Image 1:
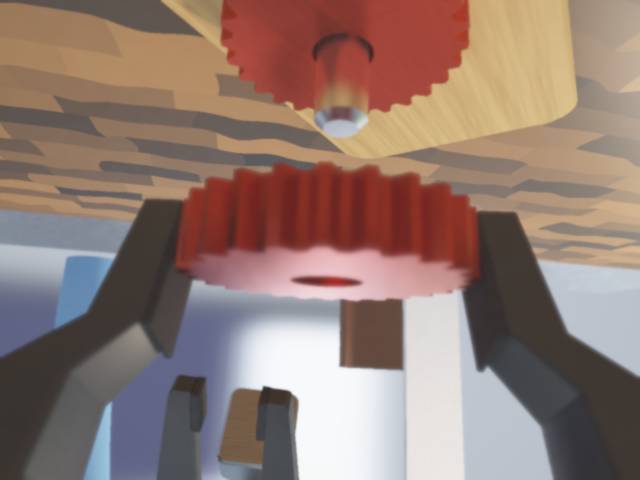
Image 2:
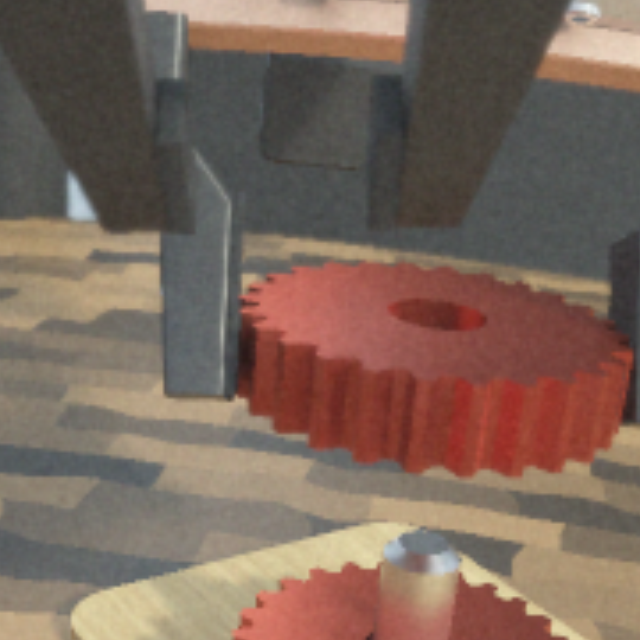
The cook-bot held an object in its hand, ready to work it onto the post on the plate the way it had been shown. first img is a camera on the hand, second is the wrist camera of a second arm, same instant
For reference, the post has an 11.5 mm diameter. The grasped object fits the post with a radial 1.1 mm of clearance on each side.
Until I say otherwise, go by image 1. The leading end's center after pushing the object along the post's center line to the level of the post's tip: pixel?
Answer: (332, 120)

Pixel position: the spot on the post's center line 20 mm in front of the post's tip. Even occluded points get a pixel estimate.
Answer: (337, 219)

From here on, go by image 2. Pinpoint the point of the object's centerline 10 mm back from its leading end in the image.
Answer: (436, 327)

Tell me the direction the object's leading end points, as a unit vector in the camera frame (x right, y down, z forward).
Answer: [-0.07, 0.85, 0.52]

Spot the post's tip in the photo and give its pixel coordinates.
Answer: (424, 542)

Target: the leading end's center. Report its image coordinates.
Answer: (427, 395)

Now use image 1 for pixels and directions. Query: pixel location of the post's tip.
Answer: (340, 129)

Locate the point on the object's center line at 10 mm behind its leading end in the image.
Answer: (326, 271)

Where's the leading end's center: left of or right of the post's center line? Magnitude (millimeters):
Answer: left, 2 mm

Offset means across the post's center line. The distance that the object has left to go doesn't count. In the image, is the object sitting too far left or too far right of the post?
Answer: Left

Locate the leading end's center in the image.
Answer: (328, 220)

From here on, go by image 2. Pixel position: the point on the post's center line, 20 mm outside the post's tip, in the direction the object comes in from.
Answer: (442, 414)

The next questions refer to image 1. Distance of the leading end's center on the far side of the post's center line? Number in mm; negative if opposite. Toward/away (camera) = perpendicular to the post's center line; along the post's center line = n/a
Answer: -4

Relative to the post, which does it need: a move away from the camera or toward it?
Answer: away

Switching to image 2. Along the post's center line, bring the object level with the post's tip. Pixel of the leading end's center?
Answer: (409, 530)
